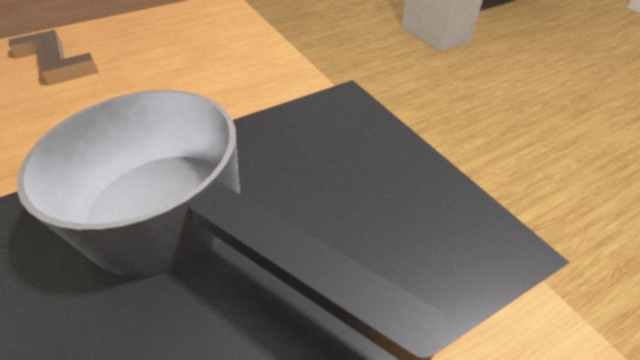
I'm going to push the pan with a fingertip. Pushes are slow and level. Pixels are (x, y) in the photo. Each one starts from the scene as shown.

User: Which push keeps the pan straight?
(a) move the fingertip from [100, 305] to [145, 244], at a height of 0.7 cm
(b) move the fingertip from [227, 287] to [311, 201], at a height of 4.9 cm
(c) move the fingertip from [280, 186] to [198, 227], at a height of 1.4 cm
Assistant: (a)
